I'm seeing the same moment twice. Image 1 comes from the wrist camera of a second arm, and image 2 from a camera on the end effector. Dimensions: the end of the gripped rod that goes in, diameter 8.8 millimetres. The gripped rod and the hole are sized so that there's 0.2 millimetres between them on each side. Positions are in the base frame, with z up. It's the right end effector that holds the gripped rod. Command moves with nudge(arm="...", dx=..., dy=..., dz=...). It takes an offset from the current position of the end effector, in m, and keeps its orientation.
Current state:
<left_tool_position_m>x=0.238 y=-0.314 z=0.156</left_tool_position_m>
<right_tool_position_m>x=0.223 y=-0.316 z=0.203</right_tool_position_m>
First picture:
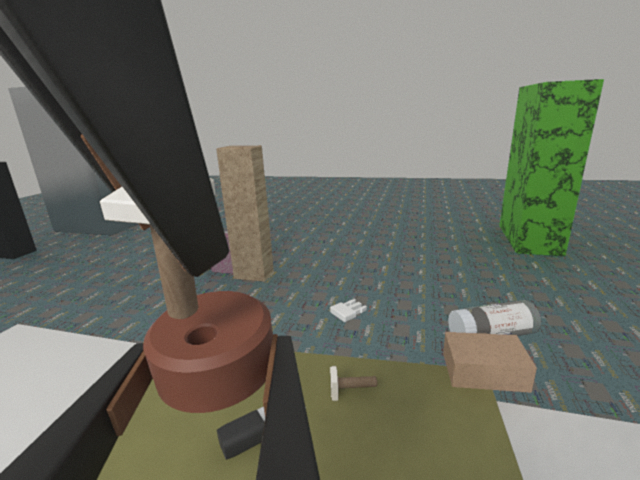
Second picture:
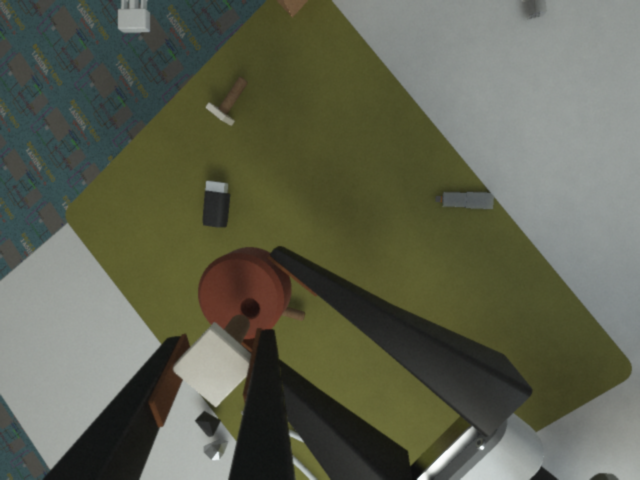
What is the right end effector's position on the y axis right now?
-0.316
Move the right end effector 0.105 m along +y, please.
nudge(arm="right", dx=0.000, dy=0.105, dz=0.000)
